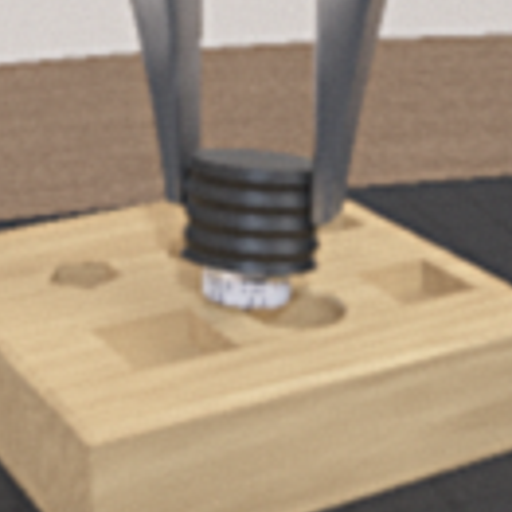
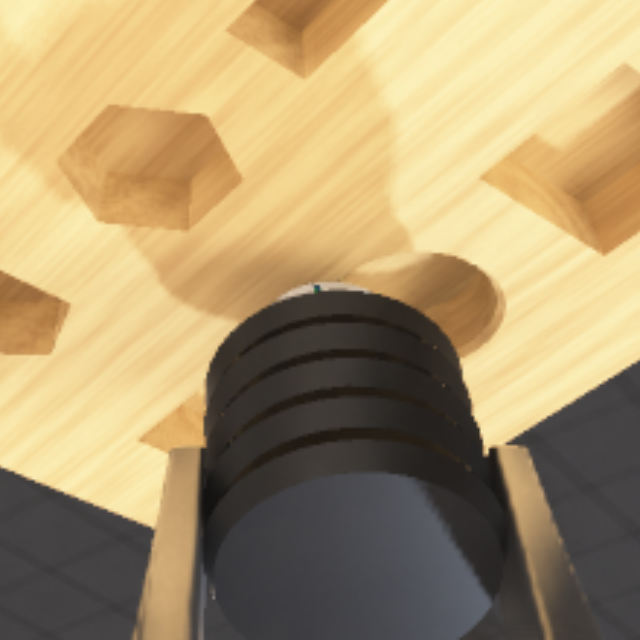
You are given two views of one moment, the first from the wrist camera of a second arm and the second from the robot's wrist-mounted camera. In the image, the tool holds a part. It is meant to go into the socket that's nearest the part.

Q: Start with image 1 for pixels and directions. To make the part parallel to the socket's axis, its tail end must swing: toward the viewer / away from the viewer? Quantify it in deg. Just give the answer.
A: 9 deg toward

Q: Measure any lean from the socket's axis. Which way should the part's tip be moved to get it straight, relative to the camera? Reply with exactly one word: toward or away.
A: away

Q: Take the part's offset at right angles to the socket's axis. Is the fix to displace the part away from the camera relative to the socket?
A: No

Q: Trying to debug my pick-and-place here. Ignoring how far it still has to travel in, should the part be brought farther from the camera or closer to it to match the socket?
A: Closer

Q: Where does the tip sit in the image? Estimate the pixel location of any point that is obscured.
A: [245, 295]

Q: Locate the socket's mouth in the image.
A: [296, 307]

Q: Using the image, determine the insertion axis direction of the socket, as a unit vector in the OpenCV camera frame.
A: [0.03, 0.88, 0.48]

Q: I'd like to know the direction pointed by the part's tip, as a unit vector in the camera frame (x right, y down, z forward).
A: [-0.06, 0.94, 0.35]

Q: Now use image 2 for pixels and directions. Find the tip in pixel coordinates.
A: [326, 339]

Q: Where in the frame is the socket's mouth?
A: [413, 313]

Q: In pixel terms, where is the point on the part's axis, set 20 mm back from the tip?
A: [344, 476]

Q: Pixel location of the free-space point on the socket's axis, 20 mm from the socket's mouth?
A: [440, 466]

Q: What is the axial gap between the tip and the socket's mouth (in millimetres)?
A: 2.0

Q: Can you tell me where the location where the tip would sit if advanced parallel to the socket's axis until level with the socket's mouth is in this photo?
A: [325, 326]

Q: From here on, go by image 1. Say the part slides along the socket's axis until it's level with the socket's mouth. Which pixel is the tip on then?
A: [245, 303]

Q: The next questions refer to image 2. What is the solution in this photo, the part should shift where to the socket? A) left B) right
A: B

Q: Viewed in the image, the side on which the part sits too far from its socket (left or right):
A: Left
